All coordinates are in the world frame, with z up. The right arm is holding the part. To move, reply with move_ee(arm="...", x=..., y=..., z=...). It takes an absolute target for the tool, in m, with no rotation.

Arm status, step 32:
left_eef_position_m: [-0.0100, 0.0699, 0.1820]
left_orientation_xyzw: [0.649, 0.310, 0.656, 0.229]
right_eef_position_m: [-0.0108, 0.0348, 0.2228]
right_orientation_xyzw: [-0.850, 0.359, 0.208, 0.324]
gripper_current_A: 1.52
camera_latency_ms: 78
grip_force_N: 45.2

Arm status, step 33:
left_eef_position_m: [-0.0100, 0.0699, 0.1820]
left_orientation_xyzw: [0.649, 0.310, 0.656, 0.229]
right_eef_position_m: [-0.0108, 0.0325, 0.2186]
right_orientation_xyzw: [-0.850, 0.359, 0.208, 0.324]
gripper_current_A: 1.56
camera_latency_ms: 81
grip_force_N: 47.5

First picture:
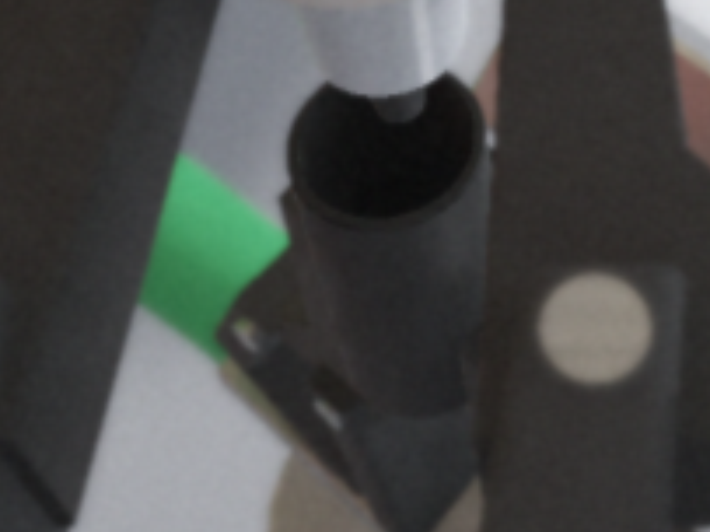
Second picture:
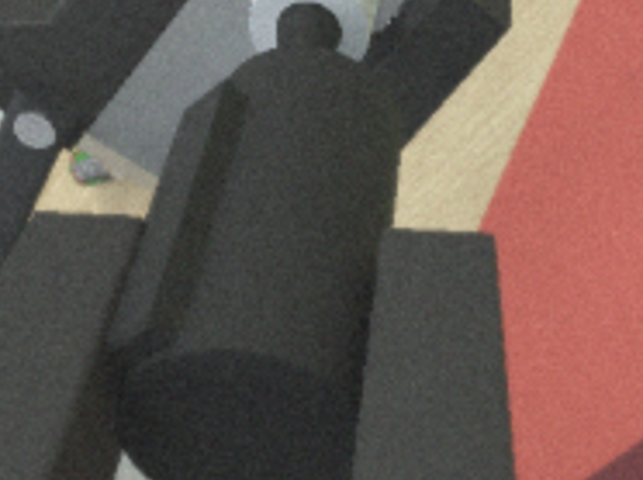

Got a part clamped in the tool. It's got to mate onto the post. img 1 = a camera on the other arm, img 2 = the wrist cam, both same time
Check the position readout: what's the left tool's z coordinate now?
0.1820
